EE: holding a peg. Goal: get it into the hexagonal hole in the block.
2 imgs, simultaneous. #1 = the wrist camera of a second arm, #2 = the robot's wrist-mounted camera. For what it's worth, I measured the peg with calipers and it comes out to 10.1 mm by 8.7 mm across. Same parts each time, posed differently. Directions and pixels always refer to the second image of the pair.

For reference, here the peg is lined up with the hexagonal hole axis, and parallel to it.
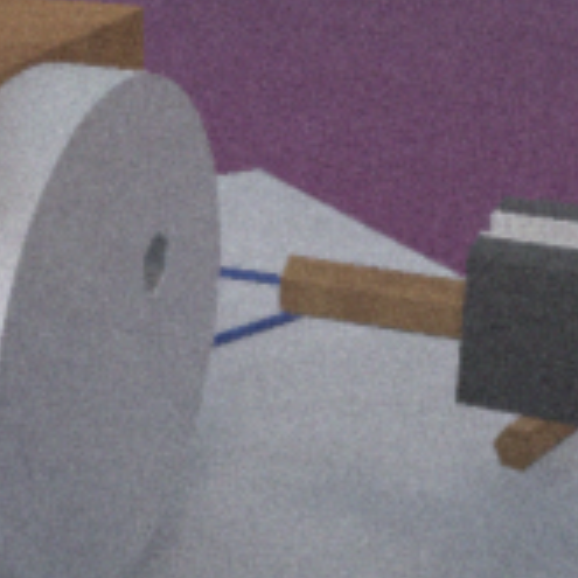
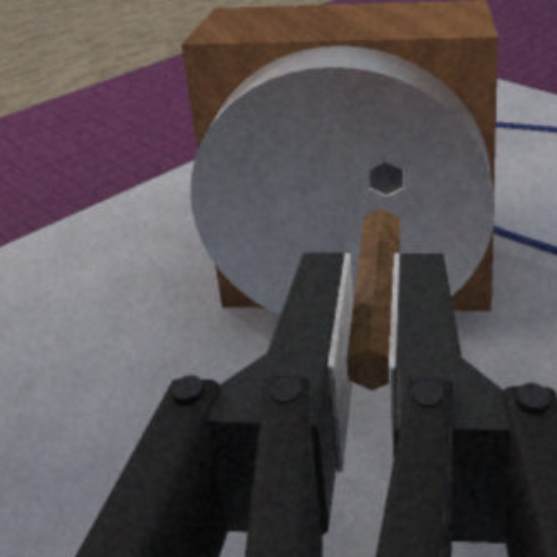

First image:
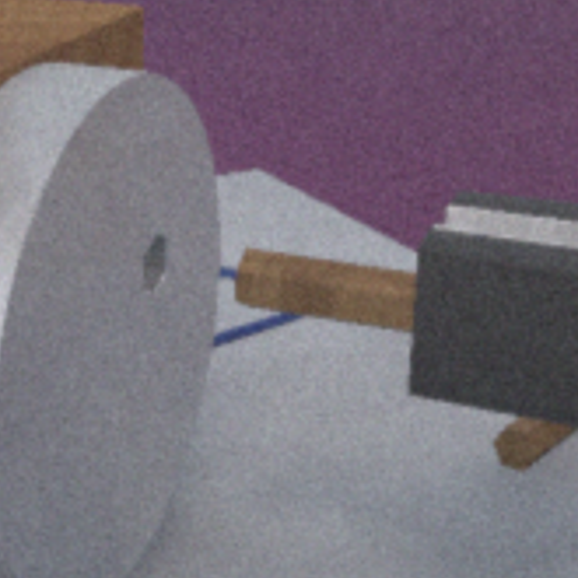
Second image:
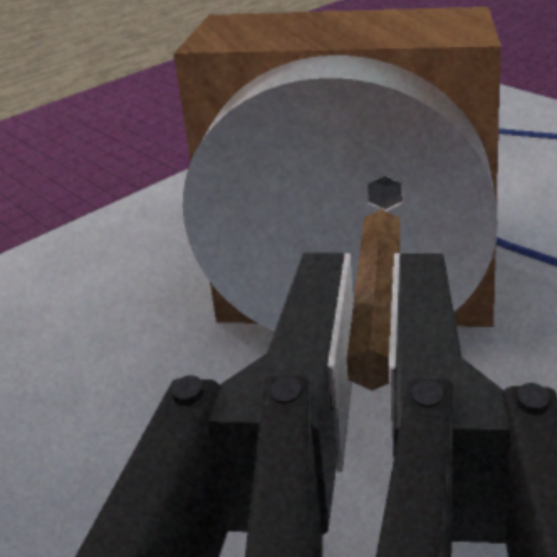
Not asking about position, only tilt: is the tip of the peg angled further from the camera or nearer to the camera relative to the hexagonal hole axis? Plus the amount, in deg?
0°

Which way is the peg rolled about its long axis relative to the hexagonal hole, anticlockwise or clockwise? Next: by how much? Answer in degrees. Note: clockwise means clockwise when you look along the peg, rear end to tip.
0°

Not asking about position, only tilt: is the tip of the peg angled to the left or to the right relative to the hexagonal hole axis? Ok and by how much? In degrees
0°

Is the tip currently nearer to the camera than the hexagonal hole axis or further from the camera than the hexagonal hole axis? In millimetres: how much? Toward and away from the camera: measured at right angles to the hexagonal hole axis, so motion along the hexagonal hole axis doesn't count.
0 mm
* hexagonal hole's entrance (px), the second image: (384, 193)
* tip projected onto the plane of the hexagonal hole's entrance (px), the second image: (384, 193)

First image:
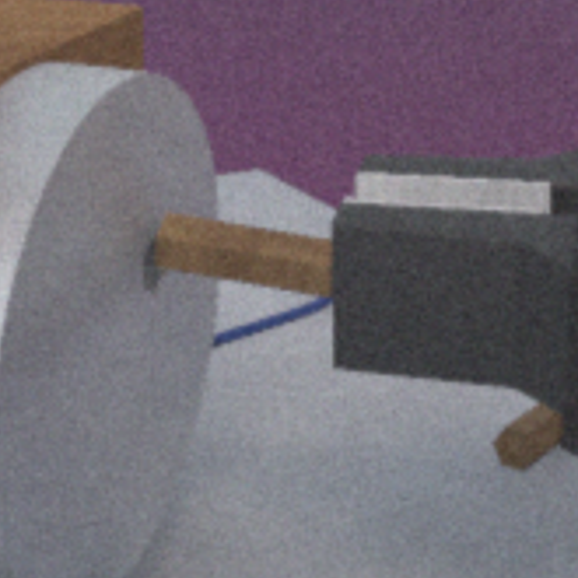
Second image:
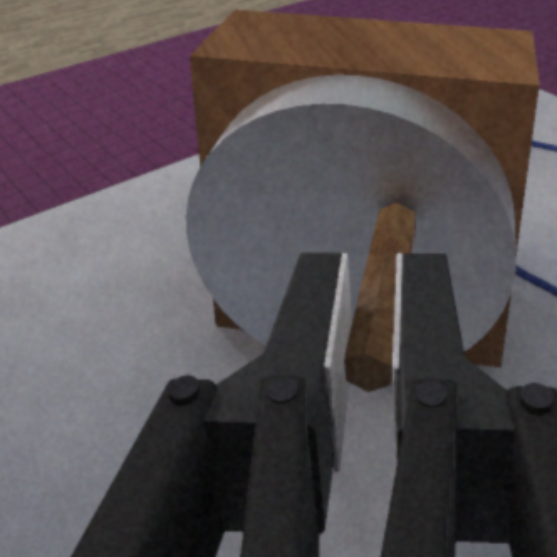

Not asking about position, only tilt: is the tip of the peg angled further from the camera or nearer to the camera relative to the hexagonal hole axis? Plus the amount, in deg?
nearer, 1°

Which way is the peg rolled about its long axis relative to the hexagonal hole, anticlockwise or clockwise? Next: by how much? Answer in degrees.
anticlockwise, 4°

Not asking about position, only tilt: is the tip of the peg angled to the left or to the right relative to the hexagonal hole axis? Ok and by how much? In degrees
0°

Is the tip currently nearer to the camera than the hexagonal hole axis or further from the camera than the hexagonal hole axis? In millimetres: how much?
nearer, 4 mm
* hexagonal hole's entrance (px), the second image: (397, 228)
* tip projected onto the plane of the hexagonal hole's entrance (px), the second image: (398, 215)

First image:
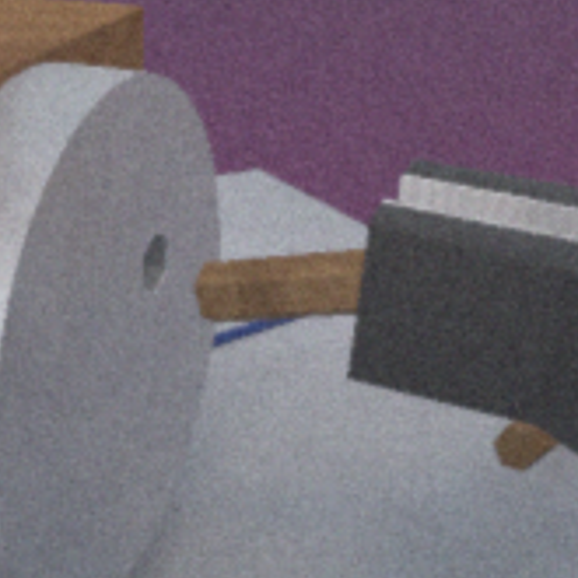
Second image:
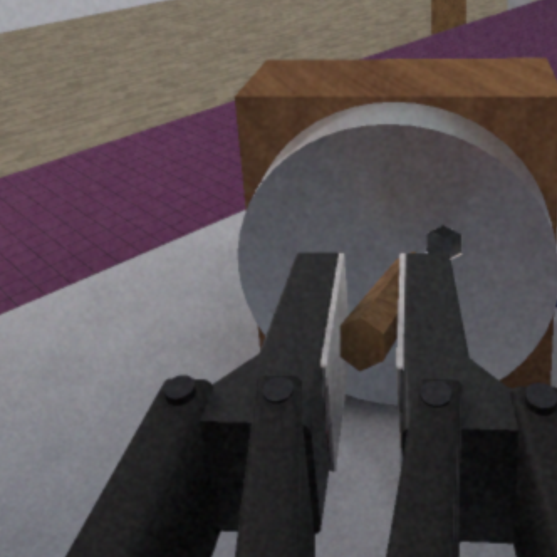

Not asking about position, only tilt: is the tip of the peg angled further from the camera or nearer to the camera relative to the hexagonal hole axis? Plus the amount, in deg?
further, 16°

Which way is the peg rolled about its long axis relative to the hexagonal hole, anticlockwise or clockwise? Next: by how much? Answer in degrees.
0°

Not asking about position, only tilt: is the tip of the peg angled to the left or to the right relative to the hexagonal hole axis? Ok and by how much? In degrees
right, 10°

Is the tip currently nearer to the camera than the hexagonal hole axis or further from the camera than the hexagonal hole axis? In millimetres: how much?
further, 1 mm

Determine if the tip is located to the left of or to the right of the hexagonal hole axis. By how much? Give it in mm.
left, 7 mm
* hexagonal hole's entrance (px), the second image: (443, 244)
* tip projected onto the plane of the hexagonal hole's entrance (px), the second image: (415, 244)

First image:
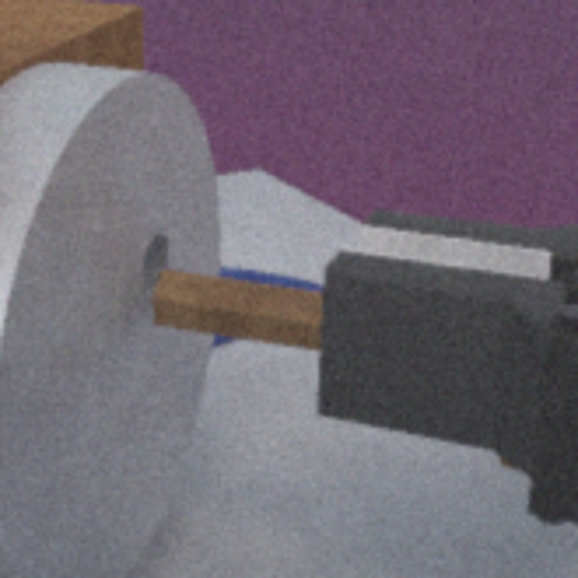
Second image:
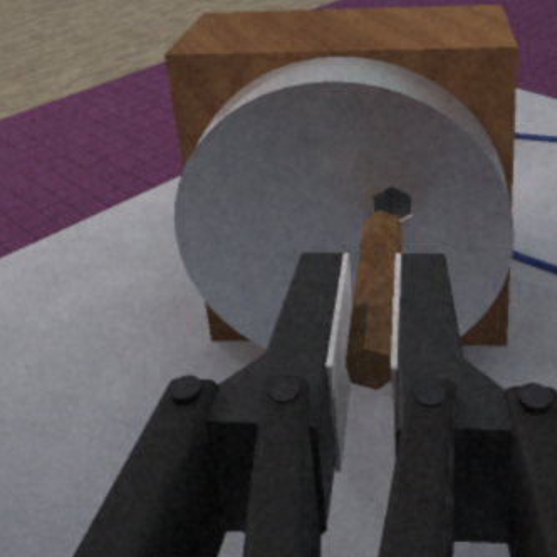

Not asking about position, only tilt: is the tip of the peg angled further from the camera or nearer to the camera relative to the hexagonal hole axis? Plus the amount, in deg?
further, 1°

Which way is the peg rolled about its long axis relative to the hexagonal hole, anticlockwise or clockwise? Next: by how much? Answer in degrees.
anticlockwise, 12°

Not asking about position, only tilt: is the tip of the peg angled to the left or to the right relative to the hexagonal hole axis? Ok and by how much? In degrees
0°

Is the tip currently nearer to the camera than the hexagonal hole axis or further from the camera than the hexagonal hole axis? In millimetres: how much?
further, 5 mm

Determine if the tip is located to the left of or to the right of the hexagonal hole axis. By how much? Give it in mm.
left, 2 mm
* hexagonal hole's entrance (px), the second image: (392, 205)
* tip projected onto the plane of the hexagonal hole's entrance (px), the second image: (383, 222)

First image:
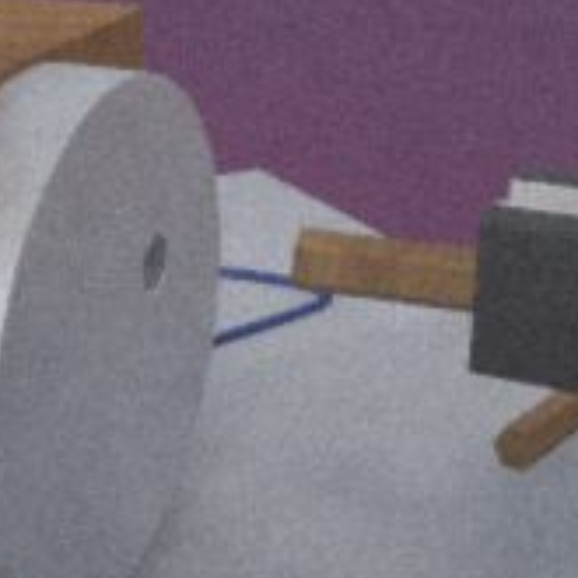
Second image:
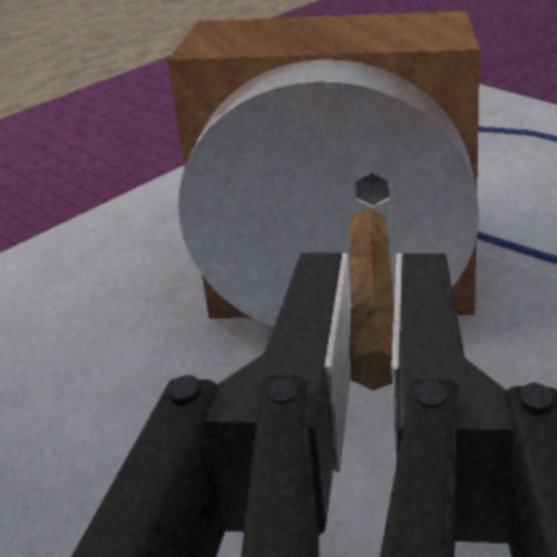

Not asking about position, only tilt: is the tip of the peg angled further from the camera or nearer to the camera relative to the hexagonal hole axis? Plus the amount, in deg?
0°

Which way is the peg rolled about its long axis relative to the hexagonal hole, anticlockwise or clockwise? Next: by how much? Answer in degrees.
clockwise, 6°

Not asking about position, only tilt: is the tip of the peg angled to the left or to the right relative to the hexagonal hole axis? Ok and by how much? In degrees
left, 3°

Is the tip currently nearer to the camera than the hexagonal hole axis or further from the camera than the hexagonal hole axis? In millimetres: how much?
nearer, 5 mm

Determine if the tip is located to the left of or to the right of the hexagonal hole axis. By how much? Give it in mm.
left, 1 mm
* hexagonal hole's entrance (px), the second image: (372, 190)
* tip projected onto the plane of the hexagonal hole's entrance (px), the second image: (369, 175)
